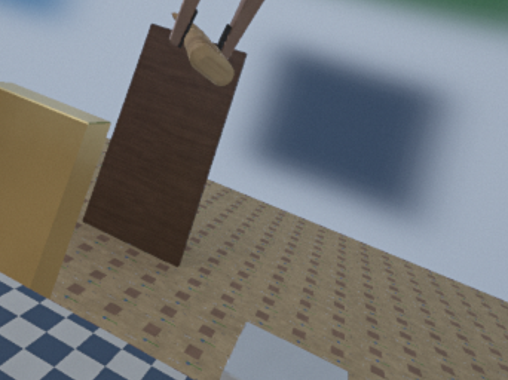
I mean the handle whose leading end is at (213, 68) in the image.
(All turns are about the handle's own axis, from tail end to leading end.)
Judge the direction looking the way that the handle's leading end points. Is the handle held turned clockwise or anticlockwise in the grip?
anticlockwise
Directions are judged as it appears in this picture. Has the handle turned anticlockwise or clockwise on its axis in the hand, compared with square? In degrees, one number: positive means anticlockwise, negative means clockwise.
-14
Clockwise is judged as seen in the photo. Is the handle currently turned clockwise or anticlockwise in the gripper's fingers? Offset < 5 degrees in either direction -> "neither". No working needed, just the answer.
clockwise
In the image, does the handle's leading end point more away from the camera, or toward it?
toward
